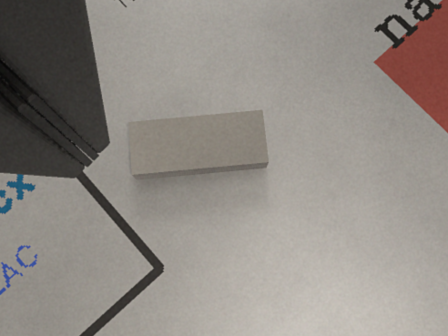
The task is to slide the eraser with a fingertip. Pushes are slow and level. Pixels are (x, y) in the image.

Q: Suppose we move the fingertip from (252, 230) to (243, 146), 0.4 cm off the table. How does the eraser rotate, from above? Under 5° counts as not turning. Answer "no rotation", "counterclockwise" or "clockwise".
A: counterclockwise
